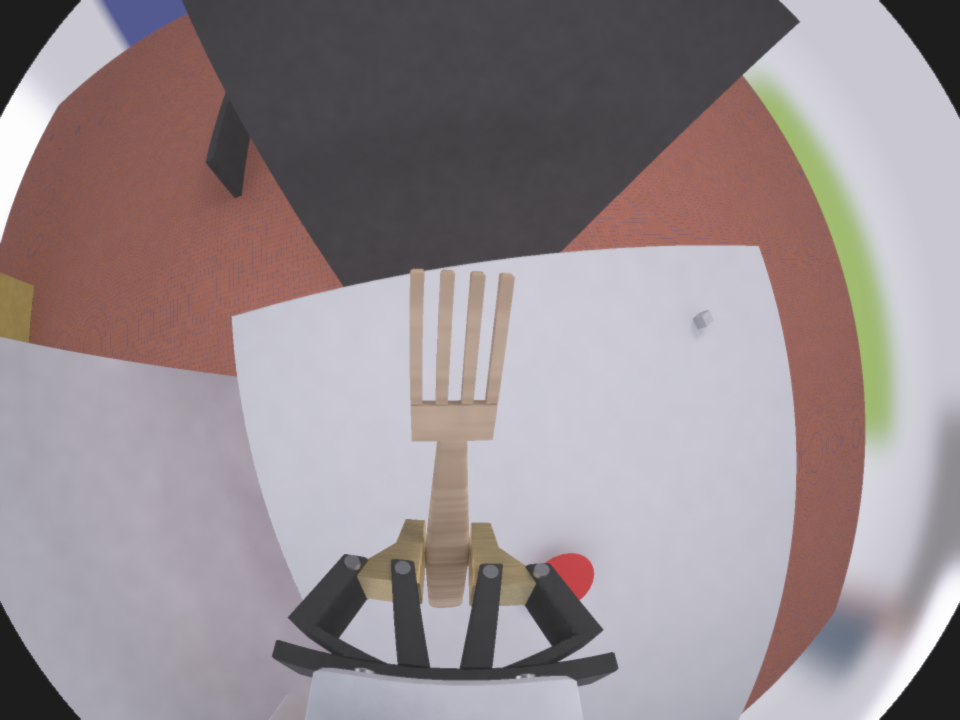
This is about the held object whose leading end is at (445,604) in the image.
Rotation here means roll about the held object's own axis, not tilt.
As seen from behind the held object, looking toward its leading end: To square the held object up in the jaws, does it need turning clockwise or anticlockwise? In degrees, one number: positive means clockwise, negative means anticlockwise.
6
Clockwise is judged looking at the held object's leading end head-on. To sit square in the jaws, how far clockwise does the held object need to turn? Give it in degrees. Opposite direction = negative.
-6
